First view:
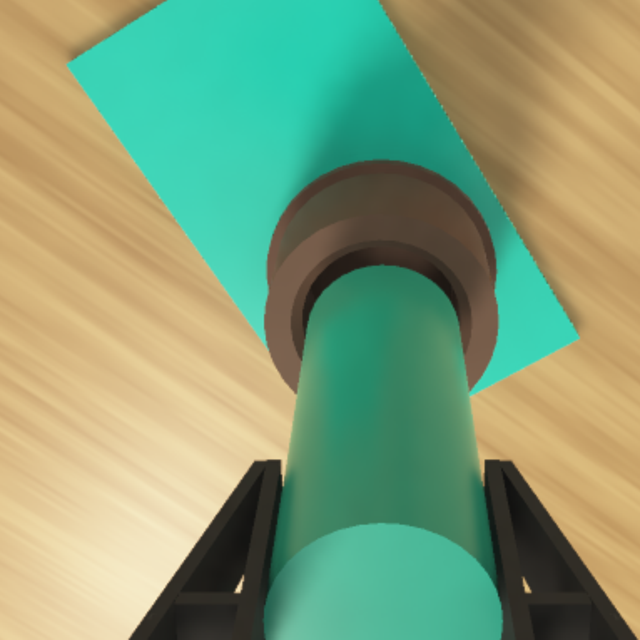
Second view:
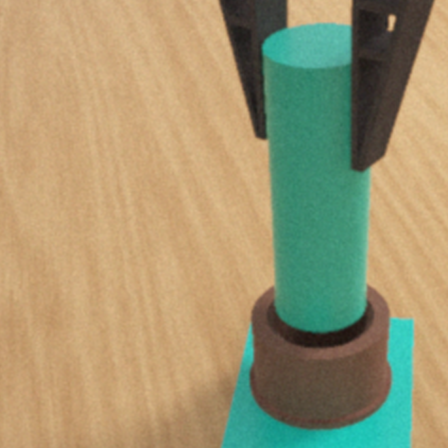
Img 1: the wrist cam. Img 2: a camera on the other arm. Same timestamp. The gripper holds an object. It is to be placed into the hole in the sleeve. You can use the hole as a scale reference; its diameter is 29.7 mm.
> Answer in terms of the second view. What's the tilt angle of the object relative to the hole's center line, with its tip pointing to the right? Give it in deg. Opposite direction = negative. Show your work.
Tip at (320, 303)
50 mm back along its center line: (320, 152)
If it were straight, that would be at (320, 152)
The difference has a component of 0.2 px to the left
At about 3.74 px/mm, that's 0.2 / 3.74 = 0.1 mm
Its tail end leans asin(0.1 / 50) = 0° that way
Answer: 0
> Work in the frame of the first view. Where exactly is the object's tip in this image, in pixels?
(383, 336)
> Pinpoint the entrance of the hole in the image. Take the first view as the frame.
(381, 325)
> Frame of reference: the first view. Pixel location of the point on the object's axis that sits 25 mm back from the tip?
(383, 402)
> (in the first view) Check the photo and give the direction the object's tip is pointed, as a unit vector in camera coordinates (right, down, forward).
[0.00, -0.34, 0.94]
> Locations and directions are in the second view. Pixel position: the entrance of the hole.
(320, 314)
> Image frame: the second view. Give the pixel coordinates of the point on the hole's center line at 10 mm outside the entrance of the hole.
(320, 287)
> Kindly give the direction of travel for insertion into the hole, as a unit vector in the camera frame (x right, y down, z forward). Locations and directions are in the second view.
[0.06, 0.70, 0.71]
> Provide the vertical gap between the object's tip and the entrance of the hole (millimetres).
3.6
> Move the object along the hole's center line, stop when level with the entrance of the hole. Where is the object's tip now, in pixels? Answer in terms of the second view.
(320, 312)
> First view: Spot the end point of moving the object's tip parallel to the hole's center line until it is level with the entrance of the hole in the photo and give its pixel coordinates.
(383, 327)
